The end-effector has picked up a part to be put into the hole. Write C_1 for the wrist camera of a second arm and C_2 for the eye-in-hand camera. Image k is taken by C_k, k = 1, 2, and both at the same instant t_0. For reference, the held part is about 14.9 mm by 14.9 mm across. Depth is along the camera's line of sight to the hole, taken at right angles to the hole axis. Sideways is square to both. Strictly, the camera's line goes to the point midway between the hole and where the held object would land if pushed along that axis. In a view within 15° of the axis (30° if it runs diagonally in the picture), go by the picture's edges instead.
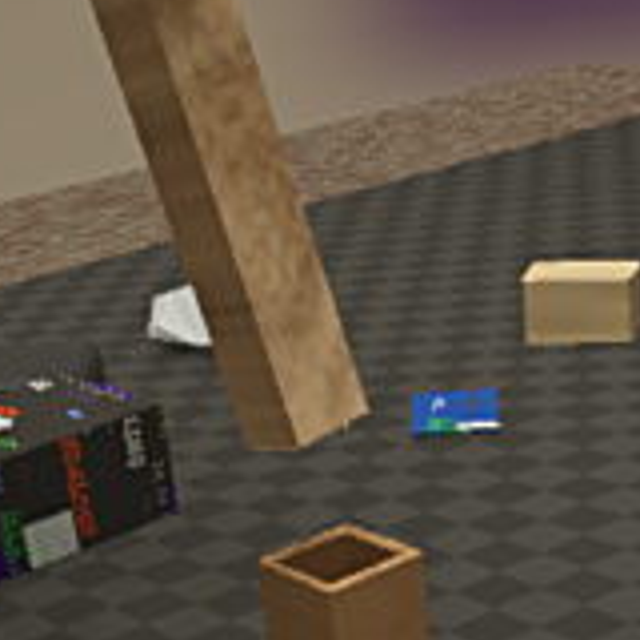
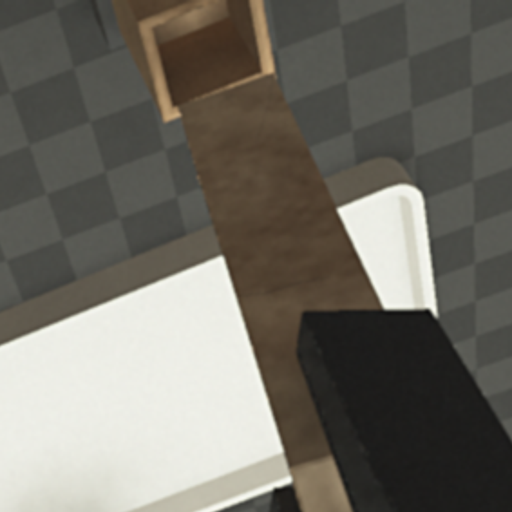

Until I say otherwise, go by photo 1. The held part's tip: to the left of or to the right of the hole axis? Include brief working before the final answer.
Tip at (308, 431), hole at (338, 555)
Gap along the axis ≈ 22.6 mm
Pushed straight in, it lands at (323, 559)
Its miss has a component of 15.1 px to the left
Scale that way ≈ 5.86 px/mm
Offset = 15.1 / 5.86 = 2.6 mm
Final answer: Left

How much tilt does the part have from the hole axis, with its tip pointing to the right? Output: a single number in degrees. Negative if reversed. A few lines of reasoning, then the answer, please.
Tip at (308, 431)
50 mm back along its center line: (202, 118)
If it were straight, that would be at (269, 107)
The difference has a component of 68.0 px to the left
At about 6.65 px/mm, that's 68.0 / 6.65 = 10.2 mm
Its tail end leans asin(10.2 / 50) = 12° that way, so its tip points to the right
Final answer: 12

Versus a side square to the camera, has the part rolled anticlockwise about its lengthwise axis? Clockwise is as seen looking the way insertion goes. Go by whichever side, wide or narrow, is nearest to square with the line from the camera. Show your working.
Across its tip, its midline runs from (273, 448) to (341, 413)
Square to the camera, that would run from (265, 445) to (351, 416)
So it's rolled about 34° anticlockwise
Final answer: Yes

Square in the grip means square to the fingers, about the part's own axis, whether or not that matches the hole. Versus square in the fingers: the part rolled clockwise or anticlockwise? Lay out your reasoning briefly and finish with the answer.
Across its tip, its midline runs from (273, 448) to (341, 413)
Square in the fingers, that would run from (267, 447) to (348, 414)
So it's rolled about 20° anticlockwise
Final answer: Anticlockwise

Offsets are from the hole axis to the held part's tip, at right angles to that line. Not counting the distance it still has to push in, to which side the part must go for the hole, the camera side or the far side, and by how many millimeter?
To the far side, 1.1 mm.

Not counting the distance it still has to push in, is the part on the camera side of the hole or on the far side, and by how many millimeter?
On the camera side, 1.1 mm.

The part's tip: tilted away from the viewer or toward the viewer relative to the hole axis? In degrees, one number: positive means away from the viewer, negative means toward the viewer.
-6

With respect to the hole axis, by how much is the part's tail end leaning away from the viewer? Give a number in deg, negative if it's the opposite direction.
6
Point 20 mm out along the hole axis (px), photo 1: (325, 442)
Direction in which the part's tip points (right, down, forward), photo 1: [0.30, 0.86, 0.41]
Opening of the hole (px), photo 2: (209, 52)
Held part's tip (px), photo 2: (235, 131)
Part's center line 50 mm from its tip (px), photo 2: (302, 304)
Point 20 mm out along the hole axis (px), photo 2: (247, 119)
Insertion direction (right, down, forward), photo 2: [-0.20, -0.74, 0.65]
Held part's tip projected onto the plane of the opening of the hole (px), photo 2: (193, 55)
